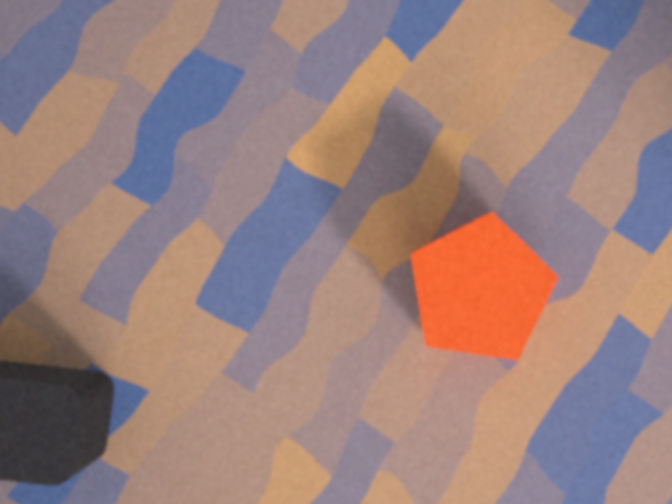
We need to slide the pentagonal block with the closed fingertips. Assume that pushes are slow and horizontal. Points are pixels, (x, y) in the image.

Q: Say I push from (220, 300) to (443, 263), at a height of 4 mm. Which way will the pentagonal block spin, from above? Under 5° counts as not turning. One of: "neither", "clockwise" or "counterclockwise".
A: clockwise
